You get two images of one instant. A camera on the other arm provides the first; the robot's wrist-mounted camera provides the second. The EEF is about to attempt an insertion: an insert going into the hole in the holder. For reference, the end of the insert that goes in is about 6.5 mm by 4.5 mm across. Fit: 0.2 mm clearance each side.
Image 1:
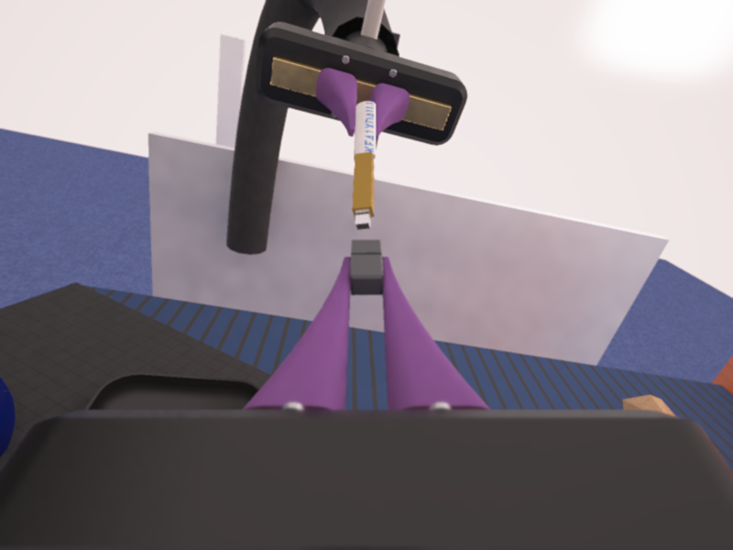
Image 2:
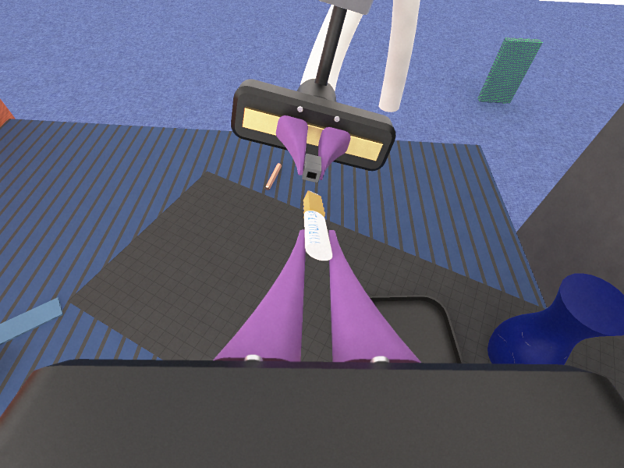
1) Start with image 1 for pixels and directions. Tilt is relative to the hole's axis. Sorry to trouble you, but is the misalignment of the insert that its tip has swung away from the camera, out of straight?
Yes
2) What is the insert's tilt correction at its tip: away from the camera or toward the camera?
The tip needs 17° toward the camera.
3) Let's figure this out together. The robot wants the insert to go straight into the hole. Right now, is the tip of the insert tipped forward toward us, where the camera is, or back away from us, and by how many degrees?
Back away from us, 17 degrees.
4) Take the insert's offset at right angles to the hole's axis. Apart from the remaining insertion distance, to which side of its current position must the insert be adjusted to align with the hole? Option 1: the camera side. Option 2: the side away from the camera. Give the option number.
1
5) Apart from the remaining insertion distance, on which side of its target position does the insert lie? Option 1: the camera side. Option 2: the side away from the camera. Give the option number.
2
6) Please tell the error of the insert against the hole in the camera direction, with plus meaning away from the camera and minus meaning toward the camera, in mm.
+3 mm
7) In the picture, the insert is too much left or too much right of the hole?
Too much left
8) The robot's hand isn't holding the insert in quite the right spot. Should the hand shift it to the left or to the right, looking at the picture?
It should shift it to the right.
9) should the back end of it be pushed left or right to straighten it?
left
